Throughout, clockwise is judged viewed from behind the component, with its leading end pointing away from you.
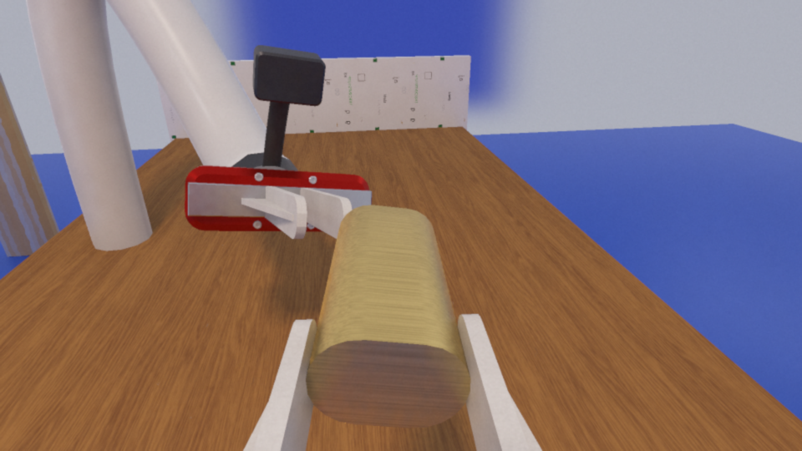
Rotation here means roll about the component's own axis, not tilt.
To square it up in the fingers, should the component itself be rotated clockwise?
No
